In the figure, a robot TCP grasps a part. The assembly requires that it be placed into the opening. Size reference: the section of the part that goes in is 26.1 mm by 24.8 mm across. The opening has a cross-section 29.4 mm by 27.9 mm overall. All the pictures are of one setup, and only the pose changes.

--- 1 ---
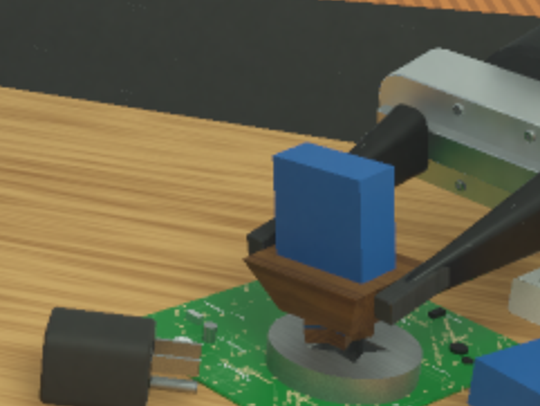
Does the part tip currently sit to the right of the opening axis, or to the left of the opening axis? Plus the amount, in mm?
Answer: Left, 3.4 mm

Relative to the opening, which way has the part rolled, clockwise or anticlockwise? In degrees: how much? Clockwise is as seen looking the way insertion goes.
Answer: 0°

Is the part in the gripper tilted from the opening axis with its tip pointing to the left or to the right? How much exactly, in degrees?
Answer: Right, 8°

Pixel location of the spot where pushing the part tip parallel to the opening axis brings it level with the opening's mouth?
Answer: (336, 341)

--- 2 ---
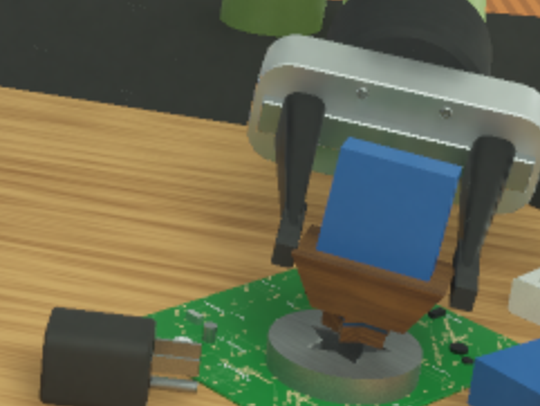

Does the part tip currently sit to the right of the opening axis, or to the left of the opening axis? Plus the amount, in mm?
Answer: Right, 3.5 mm

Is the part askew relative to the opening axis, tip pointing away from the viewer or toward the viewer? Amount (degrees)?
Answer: Toward, 5°

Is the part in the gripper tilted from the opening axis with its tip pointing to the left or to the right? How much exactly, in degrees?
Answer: Left, 6°

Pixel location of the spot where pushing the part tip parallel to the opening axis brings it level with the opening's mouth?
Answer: (353, 349)

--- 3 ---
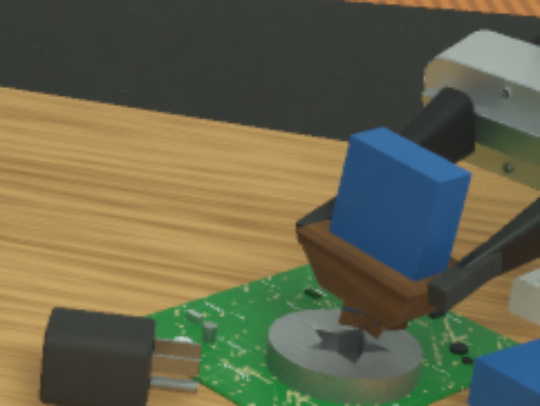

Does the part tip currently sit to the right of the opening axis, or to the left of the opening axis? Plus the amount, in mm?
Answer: Right, 7.7 mm

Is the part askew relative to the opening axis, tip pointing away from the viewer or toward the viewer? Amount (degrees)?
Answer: Away, 3°

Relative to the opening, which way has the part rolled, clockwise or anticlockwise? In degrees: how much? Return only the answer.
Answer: 0°

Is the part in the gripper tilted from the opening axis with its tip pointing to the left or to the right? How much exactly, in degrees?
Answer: Left, 5°

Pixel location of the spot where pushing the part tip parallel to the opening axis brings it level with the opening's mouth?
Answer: (366, 340)

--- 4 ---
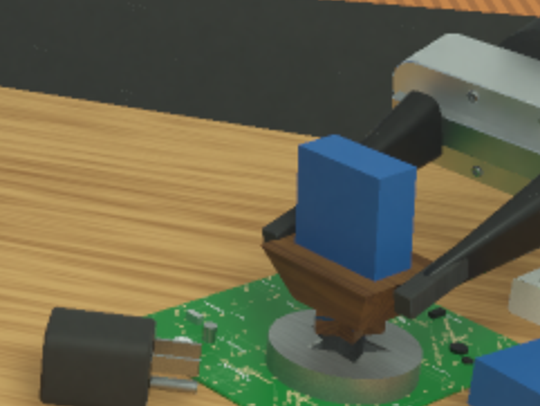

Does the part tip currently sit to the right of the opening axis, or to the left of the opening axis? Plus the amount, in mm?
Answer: Right, 0.4 mm

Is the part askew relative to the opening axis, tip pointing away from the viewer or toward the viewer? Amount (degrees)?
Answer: Away, 2°

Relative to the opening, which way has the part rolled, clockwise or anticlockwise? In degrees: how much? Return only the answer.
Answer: Clockwise, 5°

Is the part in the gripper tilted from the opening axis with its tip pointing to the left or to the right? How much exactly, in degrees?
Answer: Right, 5°

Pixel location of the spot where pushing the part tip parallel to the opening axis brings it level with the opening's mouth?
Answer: (346, 338)

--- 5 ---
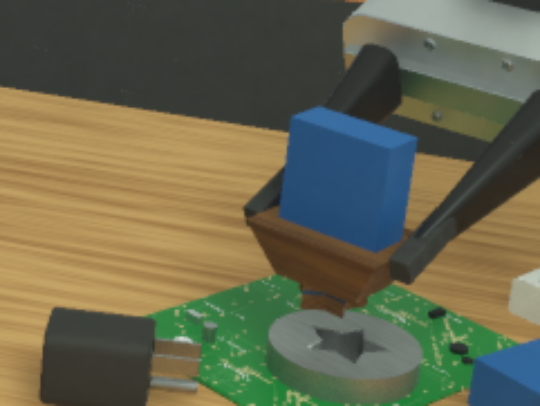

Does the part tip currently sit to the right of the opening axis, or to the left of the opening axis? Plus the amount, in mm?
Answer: Left, 7.8 mm

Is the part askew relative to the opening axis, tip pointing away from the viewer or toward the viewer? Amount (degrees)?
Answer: 0°

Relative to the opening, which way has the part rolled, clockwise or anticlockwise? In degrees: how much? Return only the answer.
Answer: Anticlockwise, 9°

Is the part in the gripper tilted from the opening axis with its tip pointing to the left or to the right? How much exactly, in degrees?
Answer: 0°

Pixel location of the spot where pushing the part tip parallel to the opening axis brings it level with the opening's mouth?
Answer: (324, 339)

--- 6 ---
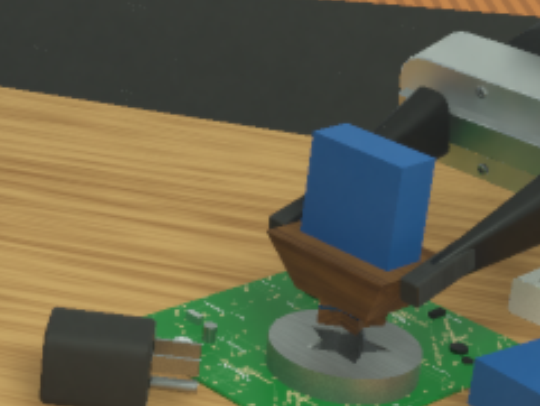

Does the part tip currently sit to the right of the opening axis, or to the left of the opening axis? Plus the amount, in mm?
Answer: 0.0 mm

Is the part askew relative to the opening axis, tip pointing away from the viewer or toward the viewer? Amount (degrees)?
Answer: 0°

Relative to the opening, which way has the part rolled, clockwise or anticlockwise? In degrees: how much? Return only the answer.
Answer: 0°

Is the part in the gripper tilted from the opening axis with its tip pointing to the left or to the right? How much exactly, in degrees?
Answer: 0°

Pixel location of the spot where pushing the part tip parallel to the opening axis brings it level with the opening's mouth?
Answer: (345, 342)
